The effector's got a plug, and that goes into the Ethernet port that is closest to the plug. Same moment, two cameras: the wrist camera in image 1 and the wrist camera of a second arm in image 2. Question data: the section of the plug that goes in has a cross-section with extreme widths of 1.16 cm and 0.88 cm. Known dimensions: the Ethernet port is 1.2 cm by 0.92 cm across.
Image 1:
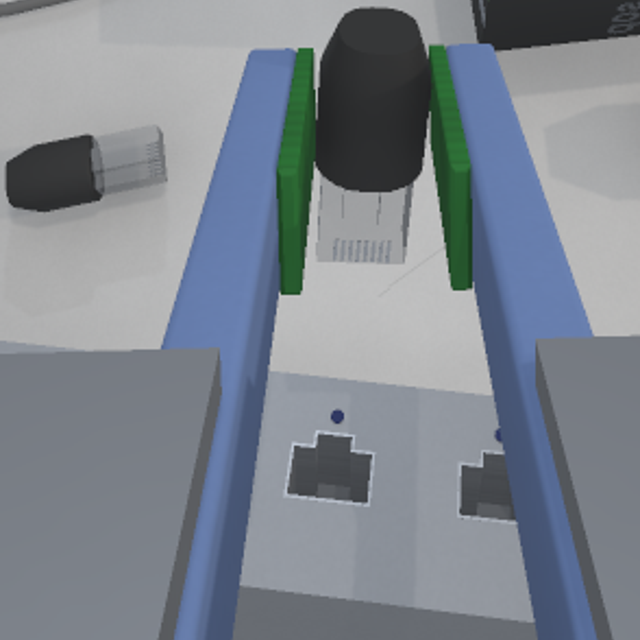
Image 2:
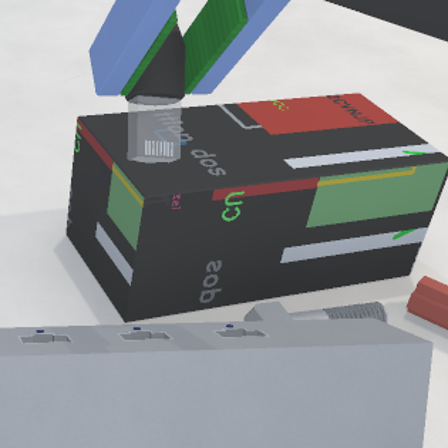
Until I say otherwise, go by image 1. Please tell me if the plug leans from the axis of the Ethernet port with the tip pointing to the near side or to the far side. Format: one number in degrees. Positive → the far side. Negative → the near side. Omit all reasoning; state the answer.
-11
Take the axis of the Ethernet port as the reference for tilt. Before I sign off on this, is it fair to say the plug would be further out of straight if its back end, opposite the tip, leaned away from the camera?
Yes
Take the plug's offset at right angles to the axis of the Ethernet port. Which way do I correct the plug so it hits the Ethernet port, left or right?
left
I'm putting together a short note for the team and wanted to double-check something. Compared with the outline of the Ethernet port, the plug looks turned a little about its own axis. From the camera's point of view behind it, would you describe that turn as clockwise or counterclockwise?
Counterclockwise
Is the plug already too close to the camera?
No
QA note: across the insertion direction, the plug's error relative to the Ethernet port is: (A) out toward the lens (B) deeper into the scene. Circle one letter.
B
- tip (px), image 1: (360,245)
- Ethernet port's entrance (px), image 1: (330,474)
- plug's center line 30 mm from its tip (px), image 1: (377,57)
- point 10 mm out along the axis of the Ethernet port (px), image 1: (330,438)
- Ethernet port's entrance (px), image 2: (144,336)
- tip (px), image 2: (153,159)
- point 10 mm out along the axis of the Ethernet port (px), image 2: (146,297)
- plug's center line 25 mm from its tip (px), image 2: (155,59)
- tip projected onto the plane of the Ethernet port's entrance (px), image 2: (148,329)
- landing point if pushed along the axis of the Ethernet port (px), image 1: (355,423)
